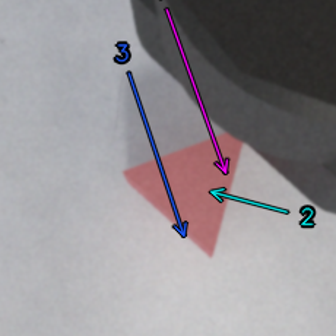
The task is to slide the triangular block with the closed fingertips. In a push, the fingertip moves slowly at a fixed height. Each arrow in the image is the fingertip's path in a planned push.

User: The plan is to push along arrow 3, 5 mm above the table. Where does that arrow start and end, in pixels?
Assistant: From (128, 72) to (183, 235)

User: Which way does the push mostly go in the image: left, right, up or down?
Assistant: down

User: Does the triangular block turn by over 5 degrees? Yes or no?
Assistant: Yes
